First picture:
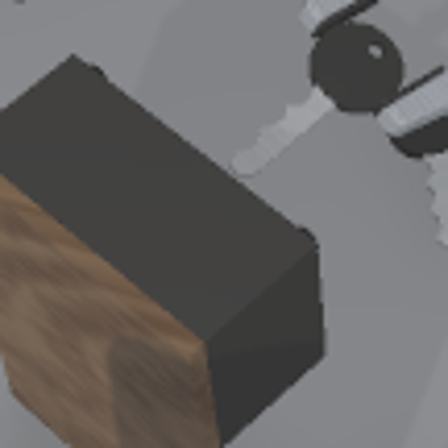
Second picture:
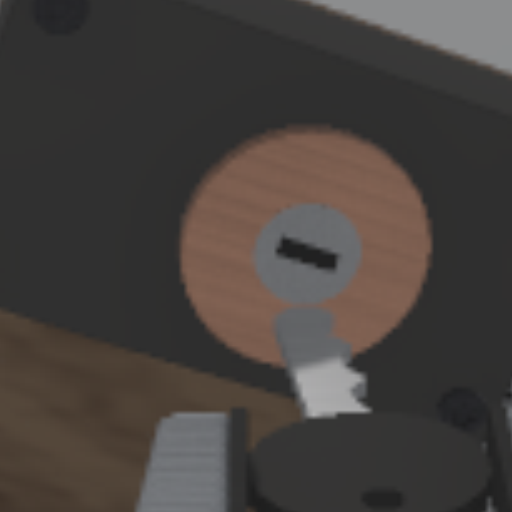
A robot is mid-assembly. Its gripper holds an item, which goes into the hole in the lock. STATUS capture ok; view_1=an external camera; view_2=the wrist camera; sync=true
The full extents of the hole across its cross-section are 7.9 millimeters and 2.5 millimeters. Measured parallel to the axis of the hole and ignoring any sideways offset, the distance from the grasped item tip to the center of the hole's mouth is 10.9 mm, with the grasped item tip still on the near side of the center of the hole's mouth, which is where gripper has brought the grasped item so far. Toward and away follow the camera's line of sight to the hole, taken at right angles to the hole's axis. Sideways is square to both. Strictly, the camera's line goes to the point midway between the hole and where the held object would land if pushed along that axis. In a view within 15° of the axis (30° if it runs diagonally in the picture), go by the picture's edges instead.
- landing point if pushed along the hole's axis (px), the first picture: [201, 199]
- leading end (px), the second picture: [301, 313]
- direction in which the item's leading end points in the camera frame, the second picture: [-0.12, -0.22, 0.97]
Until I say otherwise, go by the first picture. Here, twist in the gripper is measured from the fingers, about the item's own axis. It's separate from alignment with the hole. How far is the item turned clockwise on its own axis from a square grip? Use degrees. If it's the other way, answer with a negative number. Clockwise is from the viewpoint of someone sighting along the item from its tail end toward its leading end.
-1
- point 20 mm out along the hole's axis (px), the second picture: [334, 315]
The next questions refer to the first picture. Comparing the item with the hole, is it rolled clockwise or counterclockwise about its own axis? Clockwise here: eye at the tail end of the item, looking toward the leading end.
counterclockwise
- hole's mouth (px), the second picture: [307, 254]
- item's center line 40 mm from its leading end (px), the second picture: [365, 470]
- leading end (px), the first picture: [234, 171]
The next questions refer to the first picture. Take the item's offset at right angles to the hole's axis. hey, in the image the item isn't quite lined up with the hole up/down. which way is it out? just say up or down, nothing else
down
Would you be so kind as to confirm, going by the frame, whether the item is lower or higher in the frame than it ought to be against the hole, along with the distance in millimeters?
Lower, 2.8 mm
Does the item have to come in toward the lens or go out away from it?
in
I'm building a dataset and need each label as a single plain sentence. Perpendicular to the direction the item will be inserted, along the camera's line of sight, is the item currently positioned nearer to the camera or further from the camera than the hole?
It is positioned further from the camera.
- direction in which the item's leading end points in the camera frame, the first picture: [-0.71, 0.59, -0.38]
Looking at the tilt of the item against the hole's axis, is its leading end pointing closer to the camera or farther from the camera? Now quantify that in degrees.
0°
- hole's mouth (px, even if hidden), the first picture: [196, 186]
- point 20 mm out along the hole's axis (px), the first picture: [257, 136]
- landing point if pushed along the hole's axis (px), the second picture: [288, 280]
